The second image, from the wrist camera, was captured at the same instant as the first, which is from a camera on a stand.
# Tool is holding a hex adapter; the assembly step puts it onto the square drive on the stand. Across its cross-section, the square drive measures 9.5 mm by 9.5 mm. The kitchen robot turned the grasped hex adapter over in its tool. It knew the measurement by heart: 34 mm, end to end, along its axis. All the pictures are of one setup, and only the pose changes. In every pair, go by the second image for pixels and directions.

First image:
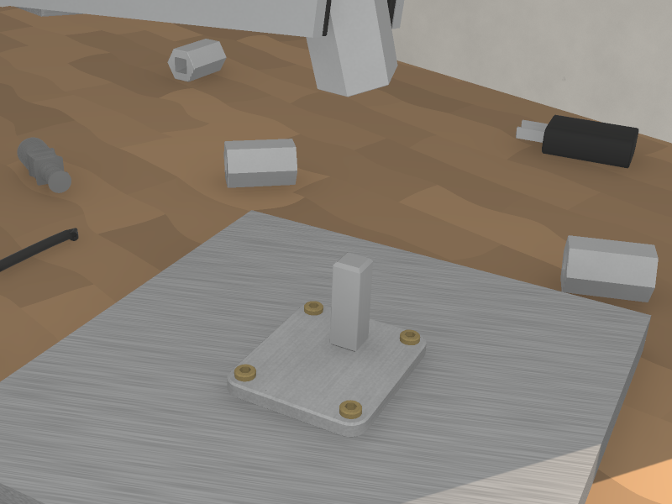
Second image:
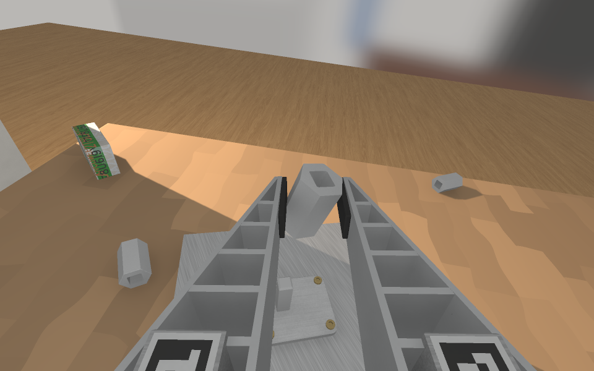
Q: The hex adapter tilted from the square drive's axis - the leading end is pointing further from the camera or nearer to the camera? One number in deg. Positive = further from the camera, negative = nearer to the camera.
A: 5
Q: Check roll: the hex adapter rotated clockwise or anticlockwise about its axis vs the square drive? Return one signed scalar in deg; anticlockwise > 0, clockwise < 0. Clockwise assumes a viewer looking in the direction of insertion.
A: 11
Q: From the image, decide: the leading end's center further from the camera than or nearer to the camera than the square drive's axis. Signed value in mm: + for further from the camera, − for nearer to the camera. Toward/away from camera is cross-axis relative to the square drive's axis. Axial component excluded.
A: 0.4
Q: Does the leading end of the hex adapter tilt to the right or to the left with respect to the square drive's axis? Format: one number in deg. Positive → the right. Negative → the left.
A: -14
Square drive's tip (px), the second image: (285, 282)
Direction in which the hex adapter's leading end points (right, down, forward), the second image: [-0.34, 0.67, 0.66]

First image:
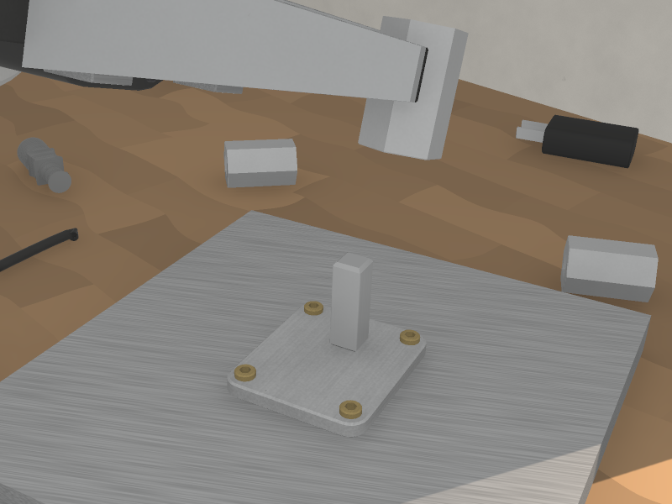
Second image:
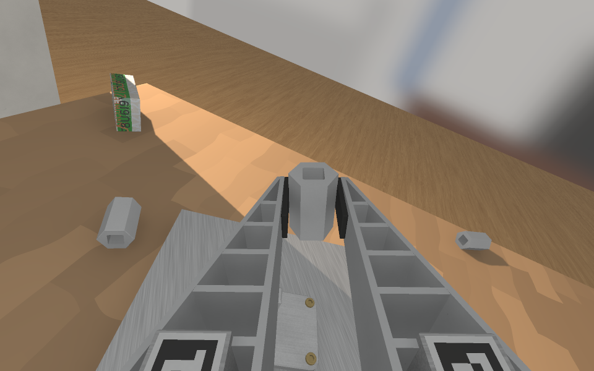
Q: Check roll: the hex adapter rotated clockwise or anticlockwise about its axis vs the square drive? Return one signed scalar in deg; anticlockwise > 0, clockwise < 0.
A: 0
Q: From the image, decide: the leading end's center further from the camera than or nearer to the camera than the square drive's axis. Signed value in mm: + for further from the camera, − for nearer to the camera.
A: 17.4
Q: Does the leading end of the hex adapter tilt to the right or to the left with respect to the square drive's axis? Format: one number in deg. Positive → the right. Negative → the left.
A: 17
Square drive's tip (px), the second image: (274, 293)
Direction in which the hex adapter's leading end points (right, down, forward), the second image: [0.00, 0.81, 0.59]

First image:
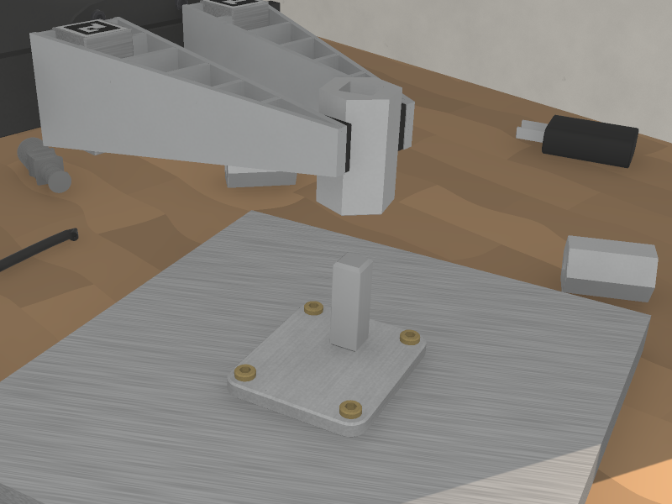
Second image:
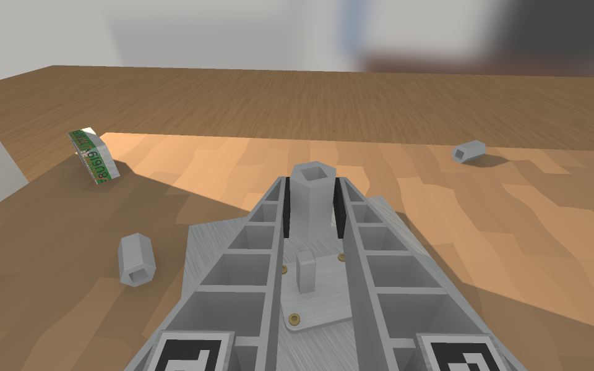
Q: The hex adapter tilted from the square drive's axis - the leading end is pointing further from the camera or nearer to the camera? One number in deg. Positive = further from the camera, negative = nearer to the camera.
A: 0
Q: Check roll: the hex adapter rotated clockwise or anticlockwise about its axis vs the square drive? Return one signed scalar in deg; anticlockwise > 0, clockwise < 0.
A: 6
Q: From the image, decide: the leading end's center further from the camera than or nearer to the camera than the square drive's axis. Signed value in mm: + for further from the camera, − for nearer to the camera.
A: 1.7
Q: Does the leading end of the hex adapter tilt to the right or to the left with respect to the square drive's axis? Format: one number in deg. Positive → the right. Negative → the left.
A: 0
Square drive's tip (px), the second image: (306, 255)
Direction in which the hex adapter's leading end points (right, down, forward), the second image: [0.00, 0.81, 0.59]

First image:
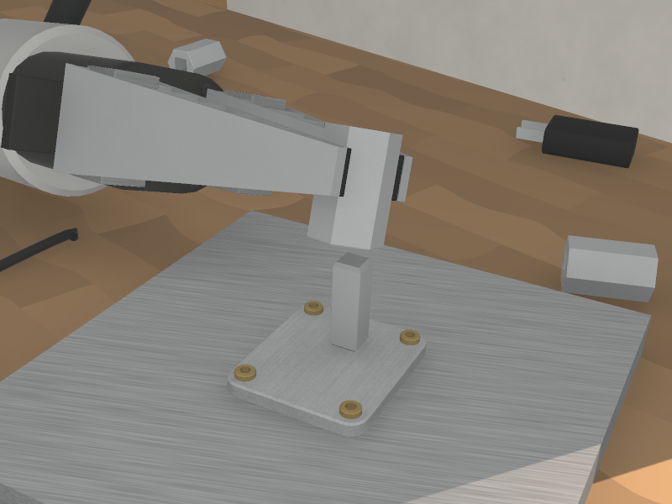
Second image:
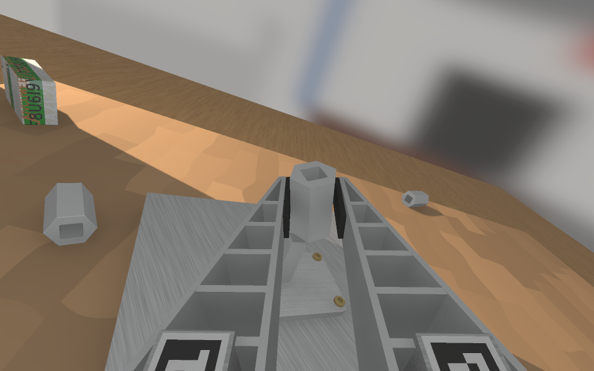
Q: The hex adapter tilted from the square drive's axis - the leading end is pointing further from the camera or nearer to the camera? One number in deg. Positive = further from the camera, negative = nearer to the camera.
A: 14
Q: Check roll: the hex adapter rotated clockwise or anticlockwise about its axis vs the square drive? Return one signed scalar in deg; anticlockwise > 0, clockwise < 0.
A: 3
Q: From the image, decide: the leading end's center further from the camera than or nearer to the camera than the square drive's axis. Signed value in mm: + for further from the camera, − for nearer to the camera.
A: 2.6
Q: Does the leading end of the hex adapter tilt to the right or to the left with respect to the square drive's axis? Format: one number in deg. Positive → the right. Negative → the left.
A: 16
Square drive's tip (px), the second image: (297, 237)
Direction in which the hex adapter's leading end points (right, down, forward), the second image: [0.00, 0.81, 0.59]

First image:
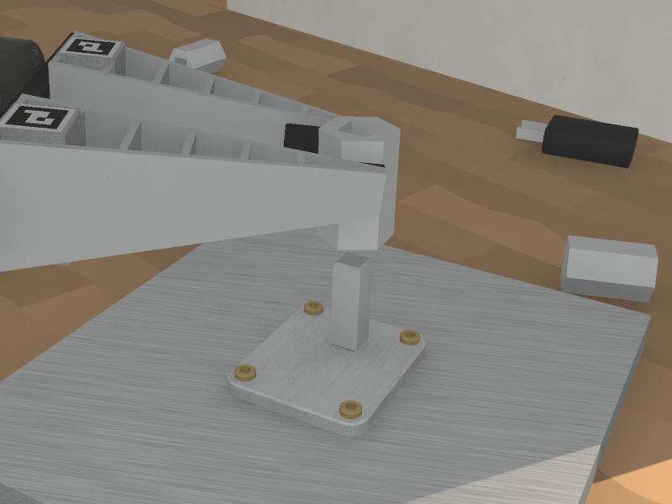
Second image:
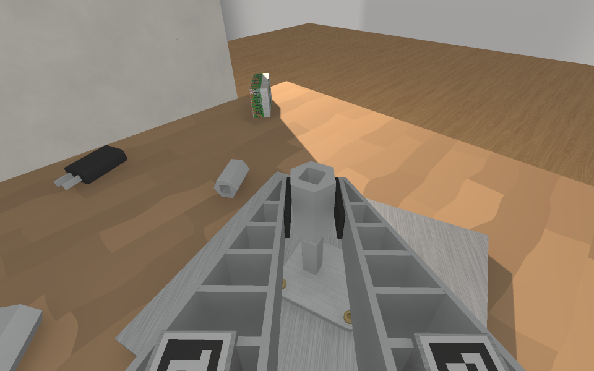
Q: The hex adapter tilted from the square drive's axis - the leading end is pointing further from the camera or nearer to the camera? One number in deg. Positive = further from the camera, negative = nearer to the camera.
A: 0
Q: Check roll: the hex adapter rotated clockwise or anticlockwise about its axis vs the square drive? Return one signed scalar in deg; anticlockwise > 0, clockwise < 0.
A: 0
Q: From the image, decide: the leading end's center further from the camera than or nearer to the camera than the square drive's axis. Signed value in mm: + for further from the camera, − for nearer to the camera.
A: 0.2
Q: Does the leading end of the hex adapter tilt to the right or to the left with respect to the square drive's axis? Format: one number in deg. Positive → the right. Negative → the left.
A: 0
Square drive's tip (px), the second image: (312, 235)
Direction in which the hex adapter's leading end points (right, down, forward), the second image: [0.03, 0.76, 0.65]

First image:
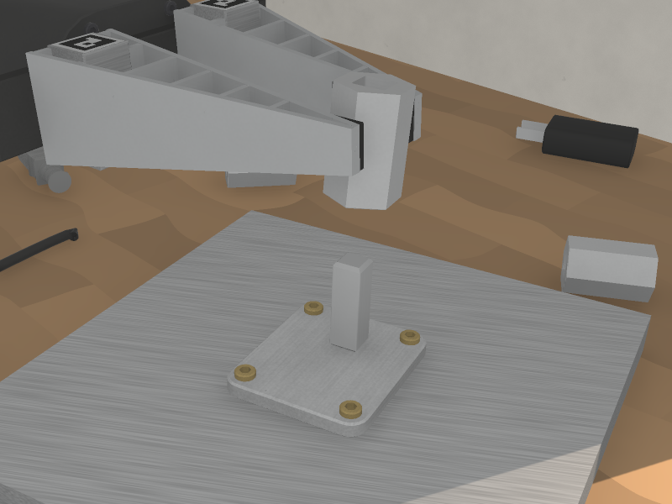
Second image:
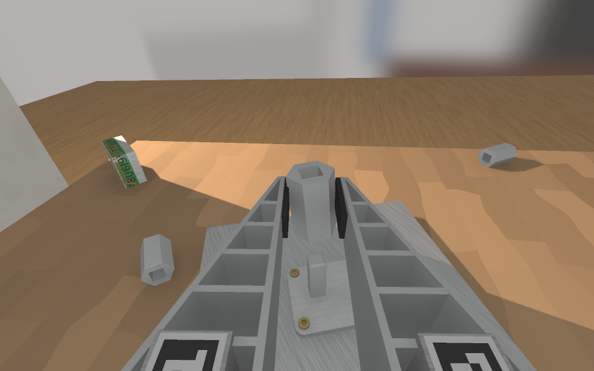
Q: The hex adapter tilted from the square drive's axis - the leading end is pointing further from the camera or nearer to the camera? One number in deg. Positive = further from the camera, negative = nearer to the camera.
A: -2
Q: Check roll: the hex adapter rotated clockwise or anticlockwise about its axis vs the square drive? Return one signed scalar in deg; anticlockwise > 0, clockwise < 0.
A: 2
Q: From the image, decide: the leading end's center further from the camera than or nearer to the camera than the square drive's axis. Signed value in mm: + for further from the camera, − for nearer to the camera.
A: 1.7
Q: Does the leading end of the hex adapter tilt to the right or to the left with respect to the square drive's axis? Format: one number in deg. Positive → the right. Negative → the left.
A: 3
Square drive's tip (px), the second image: (316, 258)
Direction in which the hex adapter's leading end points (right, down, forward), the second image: [0.10, 0.84, 0.54]
